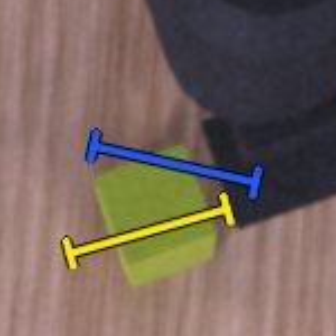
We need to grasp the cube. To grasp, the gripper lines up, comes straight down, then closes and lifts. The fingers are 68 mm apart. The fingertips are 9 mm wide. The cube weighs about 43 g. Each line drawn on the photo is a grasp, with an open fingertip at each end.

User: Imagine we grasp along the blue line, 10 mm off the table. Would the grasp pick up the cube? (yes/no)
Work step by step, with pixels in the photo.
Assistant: Open fingertips: [93, 146] and [255, 182]
Way in: clear.
The fingers overlap it by 26 mm from their tips.
They meet a corner or a slope.
That's too steep for friction to hold.
Answer: no
